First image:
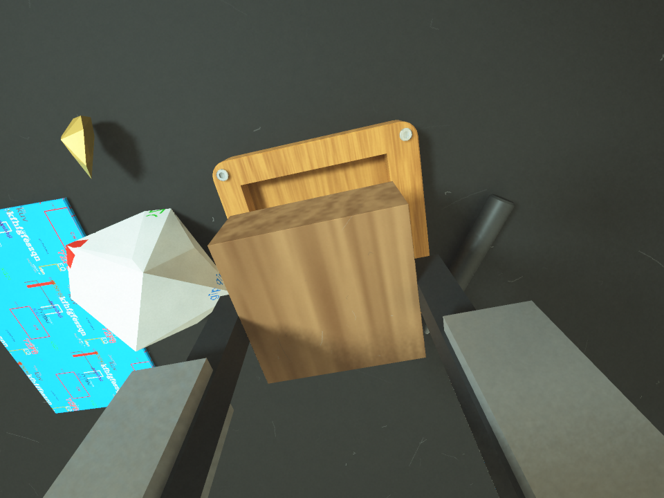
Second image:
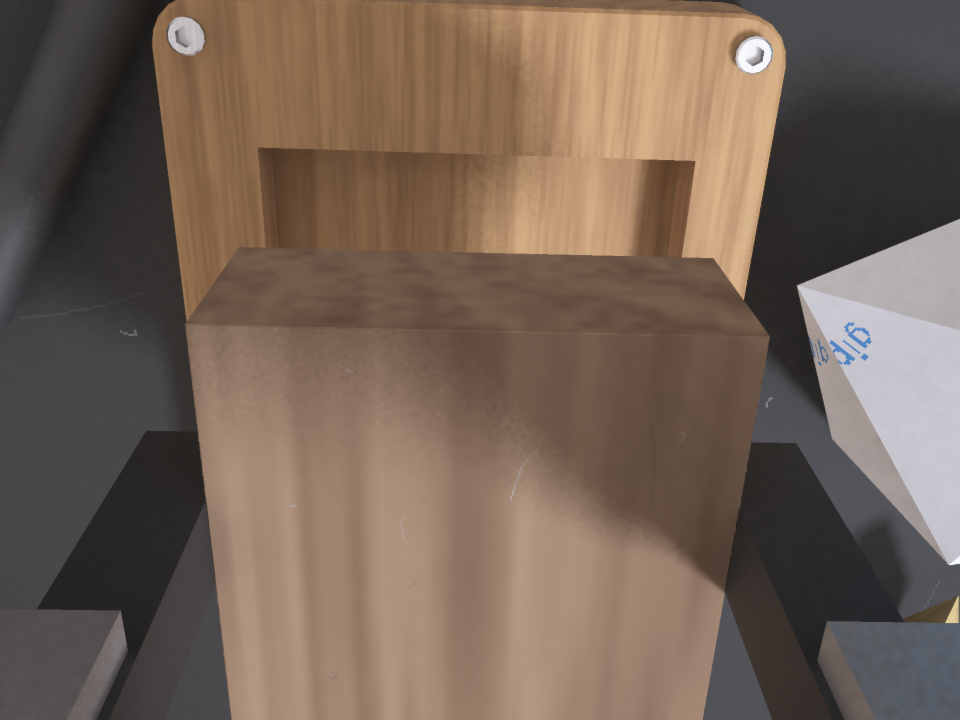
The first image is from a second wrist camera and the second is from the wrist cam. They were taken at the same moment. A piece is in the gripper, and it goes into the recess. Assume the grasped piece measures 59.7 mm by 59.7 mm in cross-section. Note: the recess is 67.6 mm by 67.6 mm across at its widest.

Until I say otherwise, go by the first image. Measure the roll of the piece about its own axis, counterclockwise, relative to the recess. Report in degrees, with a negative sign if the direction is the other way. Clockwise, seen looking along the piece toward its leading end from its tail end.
0
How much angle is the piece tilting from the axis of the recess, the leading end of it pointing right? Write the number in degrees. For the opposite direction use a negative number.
-1
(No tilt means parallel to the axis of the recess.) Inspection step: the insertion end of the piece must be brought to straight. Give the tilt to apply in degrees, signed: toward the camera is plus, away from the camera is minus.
-2°
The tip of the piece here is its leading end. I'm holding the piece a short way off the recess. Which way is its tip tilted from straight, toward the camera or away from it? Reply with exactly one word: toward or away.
toward
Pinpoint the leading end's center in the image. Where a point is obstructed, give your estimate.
(327,269)
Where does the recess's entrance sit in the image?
(328,237)
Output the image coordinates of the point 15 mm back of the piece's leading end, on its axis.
(327,290)
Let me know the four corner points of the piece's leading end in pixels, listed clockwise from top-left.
(230,215), (392,180), (410,314), (277,338)
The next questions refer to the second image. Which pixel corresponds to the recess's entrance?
(471,349)
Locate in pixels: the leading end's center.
(471,455)
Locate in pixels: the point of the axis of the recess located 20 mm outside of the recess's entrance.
(471,409)
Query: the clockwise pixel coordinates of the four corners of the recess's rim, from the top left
(257,147), (695,160), (645,513), (285,505)
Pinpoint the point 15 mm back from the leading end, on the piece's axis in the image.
(472,518)
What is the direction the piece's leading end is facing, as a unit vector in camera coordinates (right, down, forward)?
[-0.01, -0.43, 0.90]
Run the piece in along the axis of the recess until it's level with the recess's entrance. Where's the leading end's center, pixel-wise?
(471,349)
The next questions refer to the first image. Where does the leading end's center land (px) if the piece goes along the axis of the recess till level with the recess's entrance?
(328,237)
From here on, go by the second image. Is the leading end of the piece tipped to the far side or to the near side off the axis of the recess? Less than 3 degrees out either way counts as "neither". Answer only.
neither
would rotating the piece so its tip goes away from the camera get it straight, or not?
no
